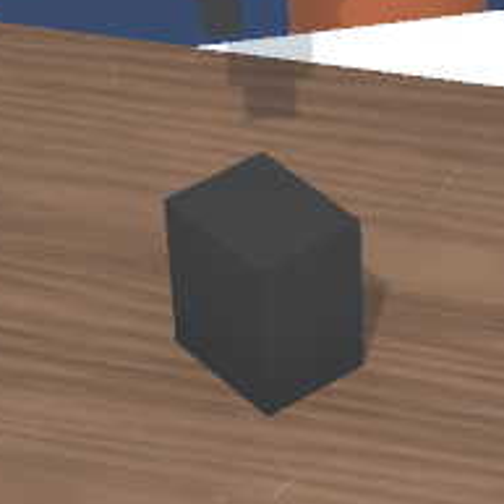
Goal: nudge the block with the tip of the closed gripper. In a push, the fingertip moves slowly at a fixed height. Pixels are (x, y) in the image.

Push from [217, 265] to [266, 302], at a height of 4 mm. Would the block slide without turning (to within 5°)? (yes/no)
no
